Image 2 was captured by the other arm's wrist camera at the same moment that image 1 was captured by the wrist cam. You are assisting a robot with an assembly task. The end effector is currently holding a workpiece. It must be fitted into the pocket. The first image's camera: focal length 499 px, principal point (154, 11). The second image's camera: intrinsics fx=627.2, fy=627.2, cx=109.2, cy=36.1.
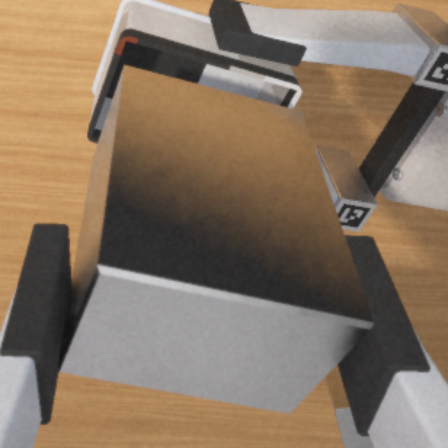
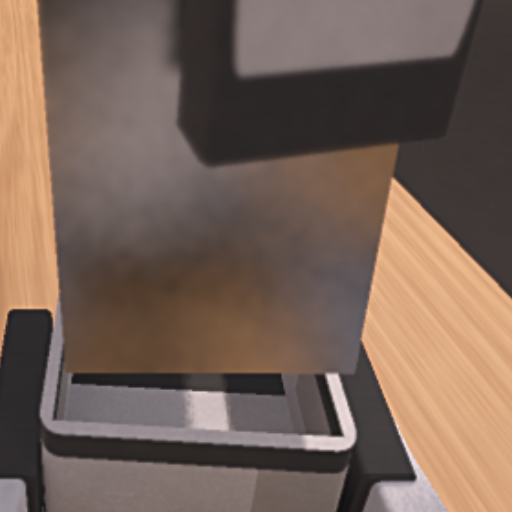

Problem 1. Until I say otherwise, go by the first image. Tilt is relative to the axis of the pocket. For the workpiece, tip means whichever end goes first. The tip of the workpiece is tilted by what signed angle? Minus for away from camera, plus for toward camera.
+2°
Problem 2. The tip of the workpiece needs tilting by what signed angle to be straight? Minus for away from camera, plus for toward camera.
-2°
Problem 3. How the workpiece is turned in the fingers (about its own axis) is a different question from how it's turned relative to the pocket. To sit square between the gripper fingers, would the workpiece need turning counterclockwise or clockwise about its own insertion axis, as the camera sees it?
Counterclockwise
